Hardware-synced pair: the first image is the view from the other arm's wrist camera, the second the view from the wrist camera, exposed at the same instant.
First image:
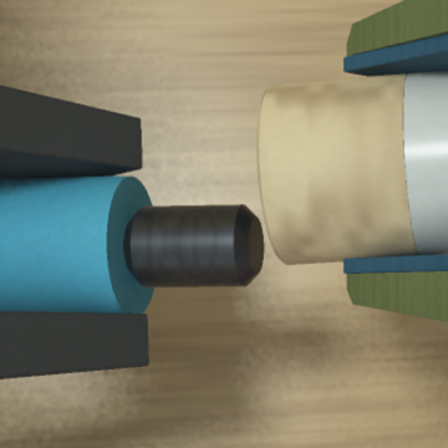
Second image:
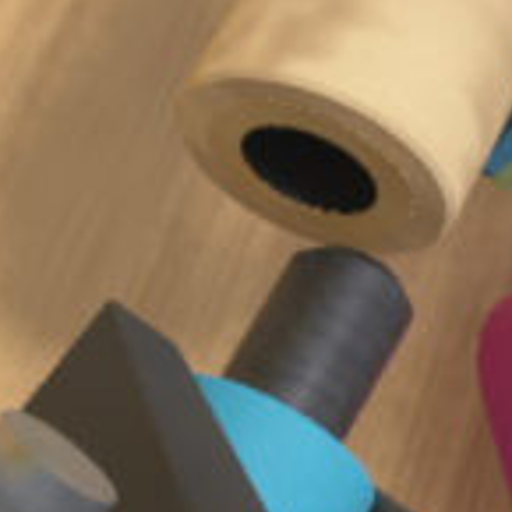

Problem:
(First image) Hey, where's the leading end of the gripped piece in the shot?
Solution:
(256, 245)
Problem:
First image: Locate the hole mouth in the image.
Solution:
(279, 175)
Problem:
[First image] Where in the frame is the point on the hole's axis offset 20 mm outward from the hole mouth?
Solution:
(102, 188)
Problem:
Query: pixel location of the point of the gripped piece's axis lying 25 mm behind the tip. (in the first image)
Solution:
(39, 248)
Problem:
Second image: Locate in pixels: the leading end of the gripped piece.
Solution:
(359, 274)
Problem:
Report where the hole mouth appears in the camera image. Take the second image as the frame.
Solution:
(308, 170)
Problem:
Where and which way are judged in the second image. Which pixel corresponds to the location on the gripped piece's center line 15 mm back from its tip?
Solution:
(253, 456)
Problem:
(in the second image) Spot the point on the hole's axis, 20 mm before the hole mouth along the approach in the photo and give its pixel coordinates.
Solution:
(172, 425)
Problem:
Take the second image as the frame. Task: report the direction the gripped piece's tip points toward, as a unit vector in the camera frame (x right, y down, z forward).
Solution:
[0.53, -0.81, 0.25]
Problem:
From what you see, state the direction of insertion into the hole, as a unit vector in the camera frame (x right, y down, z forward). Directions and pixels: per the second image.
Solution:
[0.49, -0.84, 0.24]
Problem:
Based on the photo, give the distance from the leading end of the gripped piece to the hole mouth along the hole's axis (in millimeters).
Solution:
3.1 mm
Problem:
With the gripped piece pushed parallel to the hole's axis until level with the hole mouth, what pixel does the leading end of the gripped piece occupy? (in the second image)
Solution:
(378, 236)
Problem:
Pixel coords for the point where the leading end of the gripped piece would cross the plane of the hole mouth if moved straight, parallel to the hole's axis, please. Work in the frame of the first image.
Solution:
(284, 243)
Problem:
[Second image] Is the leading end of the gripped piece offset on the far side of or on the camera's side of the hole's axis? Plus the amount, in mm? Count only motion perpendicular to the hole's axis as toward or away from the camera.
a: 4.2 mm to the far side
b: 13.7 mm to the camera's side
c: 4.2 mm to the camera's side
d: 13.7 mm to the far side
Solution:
a
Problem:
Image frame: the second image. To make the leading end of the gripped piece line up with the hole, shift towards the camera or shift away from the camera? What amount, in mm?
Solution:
towards, 4.2 mm
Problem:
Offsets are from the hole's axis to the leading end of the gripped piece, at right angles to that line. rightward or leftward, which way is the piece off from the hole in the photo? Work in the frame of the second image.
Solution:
rightward
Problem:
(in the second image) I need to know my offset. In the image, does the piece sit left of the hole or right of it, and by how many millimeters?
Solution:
Right of it, 6.1 mm
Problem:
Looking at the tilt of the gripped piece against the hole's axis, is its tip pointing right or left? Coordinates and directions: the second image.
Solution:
right
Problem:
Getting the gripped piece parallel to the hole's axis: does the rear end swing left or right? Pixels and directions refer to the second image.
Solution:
right
